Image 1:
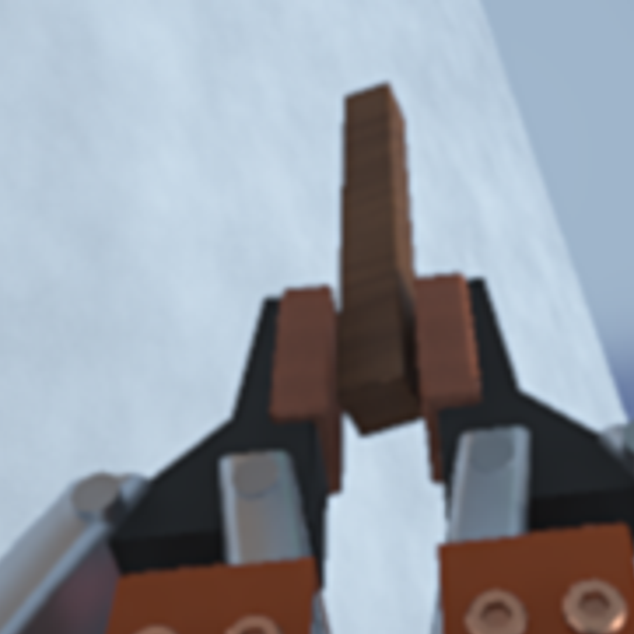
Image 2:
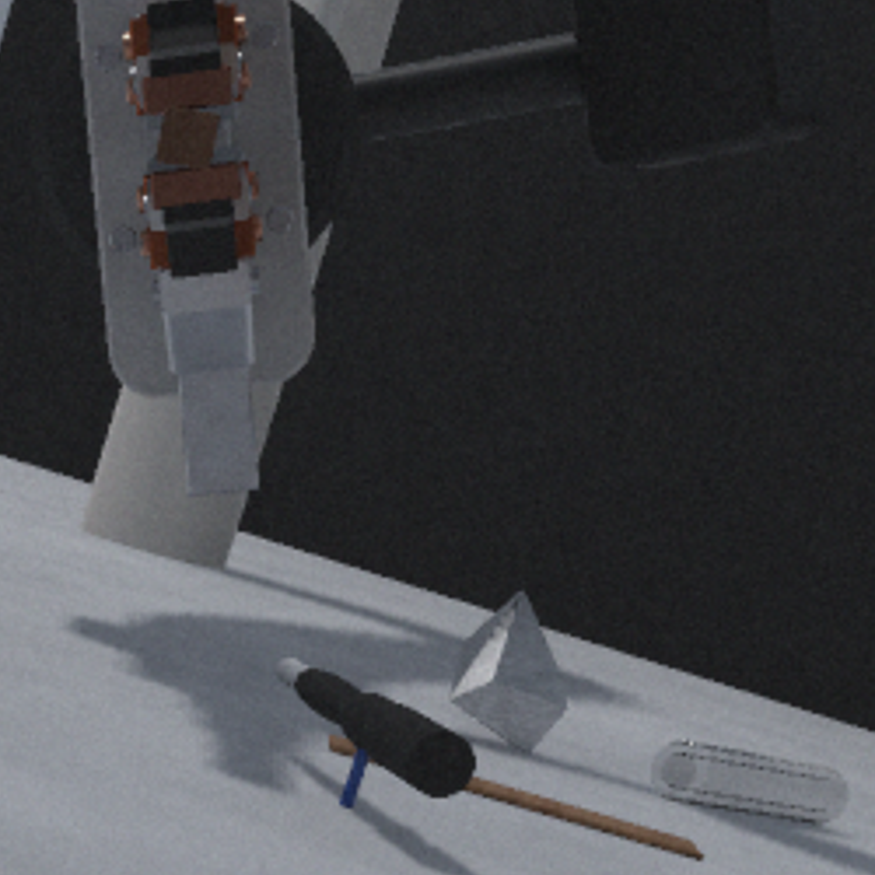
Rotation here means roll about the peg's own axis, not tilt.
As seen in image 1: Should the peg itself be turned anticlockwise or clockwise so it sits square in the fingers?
clockwise

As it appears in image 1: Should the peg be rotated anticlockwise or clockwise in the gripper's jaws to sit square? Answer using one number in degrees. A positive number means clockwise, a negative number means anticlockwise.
+15.8
